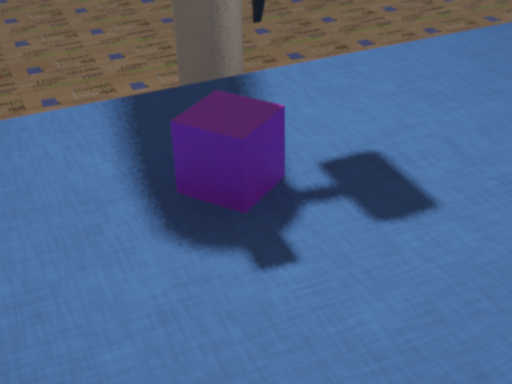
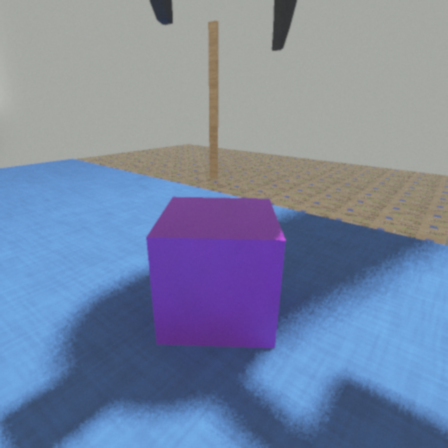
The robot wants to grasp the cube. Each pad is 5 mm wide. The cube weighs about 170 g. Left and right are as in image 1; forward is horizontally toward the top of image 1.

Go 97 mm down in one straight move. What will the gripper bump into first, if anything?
The cube
